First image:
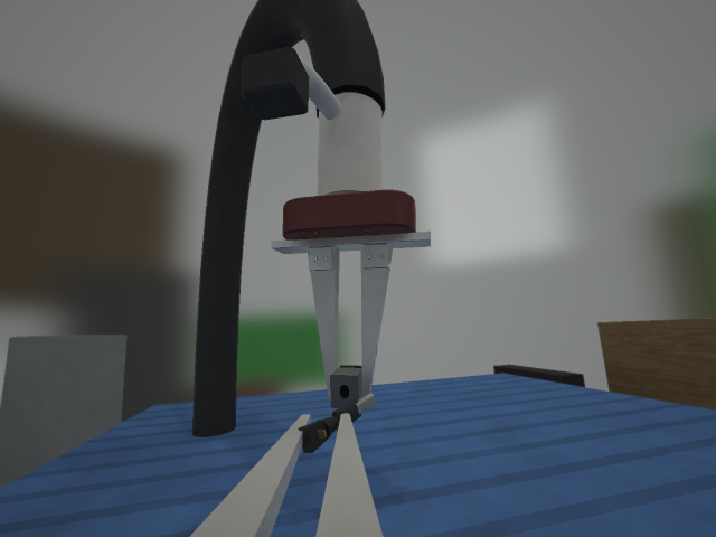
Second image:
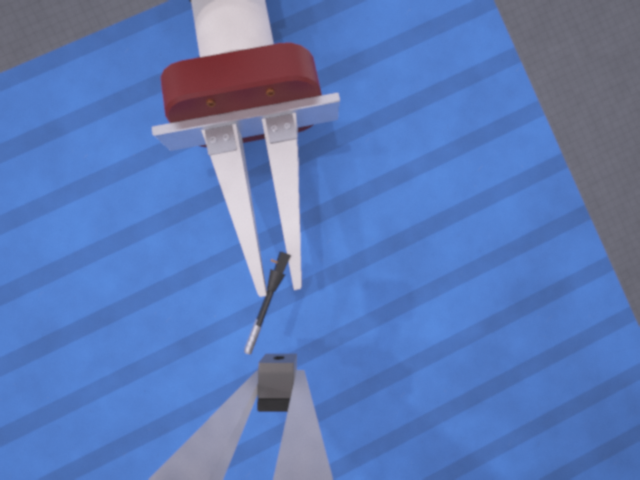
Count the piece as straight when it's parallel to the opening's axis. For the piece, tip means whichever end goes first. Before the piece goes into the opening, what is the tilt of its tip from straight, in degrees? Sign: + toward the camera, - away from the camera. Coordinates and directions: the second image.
-5°

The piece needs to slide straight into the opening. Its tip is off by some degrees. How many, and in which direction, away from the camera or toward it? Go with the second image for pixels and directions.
5 degrees, away from the camera.

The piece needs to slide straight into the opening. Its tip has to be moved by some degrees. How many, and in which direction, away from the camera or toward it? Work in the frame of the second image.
5 degrees, toward the camera.

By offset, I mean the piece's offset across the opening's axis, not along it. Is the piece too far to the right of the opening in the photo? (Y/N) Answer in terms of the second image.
N

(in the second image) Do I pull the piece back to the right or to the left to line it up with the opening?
right

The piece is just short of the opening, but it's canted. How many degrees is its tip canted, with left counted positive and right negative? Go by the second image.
+19°

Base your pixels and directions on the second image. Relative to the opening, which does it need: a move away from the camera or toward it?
toward

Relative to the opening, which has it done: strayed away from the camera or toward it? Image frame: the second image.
away

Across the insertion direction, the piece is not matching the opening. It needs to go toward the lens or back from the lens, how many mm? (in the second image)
Toward the lens, 6.3 mm.
